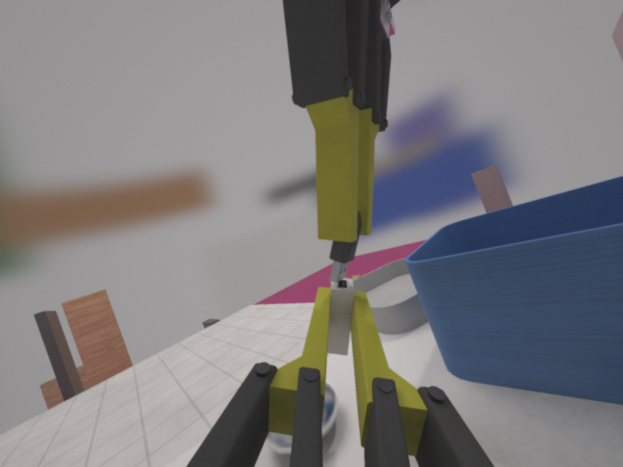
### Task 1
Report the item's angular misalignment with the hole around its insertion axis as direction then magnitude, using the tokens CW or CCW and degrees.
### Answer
CW 25.4
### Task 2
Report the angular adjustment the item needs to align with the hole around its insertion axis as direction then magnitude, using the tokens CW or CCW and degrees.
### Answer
CCW 25.4
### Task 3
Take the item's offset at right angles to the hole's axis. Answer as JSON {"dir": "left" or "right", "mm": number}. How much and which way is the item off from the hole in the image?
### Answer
{"dir": "left", "mm": 3}
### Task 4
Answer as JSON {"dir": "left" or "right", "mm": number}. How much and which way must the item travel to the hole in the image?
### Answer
{"dir": "right", "mm": 3}
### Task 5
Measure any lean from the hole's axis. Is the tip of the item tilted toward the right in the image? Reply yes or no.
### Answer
no
